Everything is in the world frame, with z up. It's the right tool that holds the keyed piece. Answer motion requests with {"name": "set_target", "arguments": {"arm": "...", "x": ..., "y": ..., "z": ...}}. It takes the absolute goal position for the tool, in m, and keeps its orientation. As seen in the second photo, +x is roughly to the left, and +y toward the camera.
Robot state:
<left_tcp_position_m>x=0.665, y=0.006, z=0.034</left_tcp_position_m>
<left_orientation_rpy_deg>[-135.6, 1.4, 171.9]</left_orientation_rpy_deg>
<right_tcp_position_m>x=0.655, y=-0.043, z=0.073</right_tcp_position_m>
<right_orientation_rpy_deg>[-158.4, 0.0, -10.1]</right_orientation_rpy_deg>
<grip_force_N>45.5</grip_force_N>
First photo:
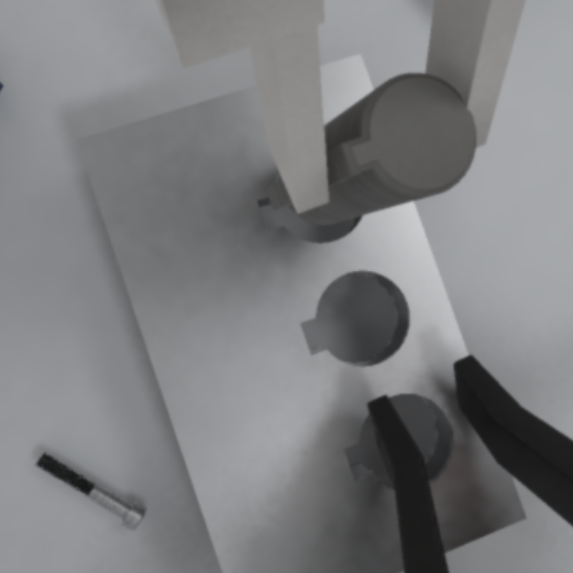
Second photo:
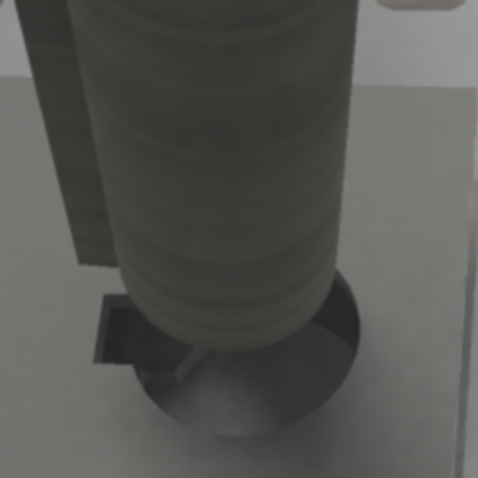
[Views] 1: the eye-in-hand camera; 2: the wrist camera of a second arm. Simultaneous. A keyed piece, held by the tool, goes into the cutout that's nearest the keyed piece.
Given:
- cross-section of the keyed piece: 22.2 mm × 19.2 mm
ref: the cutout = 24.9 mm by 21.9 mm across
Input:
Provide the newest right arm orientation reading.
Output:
[-158.4, 0.0, -10.1]
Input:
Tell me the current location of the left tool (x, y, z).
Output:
x=0.665, y=0.006, z=0.034
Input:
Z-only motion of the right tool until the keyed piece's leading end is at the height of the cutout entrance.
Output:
{"name": "set_target", "arguments": {"arm": "right", "x": 0.655, "y": -0.043, "z": 0.064}}
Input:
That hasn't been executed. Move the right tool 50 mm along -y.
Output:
{"name": "set_target", "arguments": {"arm": "right", "x": 0.655, "y": -0.093, "z": 0.073}}
